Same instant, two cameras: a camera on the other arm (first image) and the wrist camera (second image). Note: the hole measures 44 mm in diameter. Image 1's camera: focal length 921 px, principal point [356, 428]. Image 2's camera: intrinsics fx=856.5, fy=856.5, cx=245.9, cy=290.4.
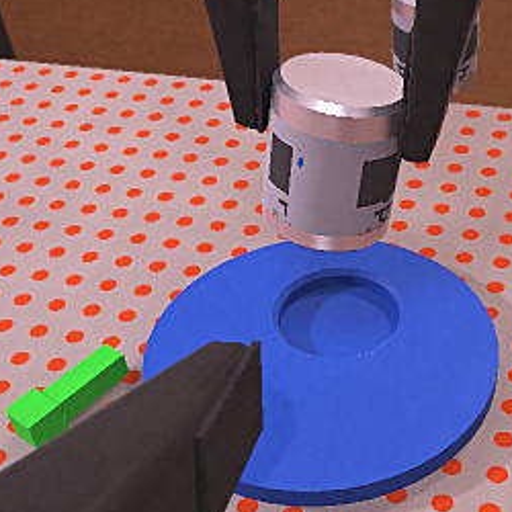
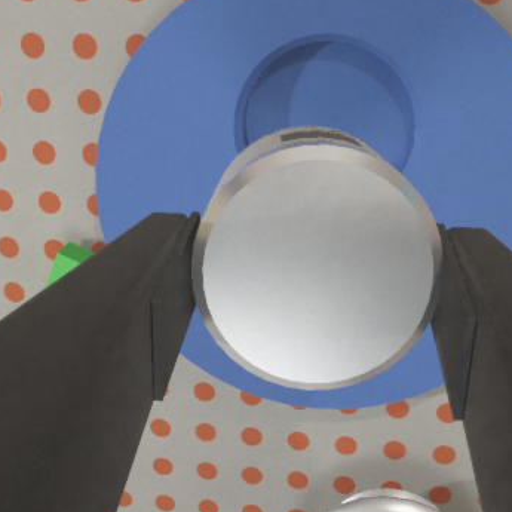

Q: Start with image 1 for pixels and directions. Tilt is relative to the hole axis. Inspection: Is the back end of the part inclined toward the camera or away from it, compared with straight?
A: The back end is inclined 6° away from the camera.

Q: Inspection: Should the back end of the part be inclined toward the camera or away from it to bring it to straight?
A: The back end should be inclined 6° toward the camera.

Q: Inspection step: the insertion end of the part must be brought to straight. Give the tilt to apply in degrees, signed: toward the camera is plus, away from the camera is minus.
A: -6°

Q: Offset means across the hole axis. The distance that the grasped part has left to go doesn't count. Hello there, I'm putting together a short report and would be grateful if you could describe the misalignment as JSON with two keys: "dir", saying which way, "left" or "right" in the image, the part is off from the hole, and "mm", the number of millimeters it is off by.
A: {"dir": "left", "mm": 2}

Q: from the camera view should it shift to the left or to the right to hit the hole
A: to the right

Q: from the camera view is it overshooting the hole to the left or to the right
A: to the left

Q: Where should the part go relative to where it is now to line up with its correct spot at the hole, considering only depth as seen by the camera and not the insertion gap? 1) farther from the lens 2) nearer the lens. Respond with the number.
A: 1

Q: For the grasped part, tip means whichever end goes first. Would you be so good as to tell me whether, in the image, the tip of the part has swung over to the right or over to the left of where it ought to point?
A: It has swung 11° over to the left.
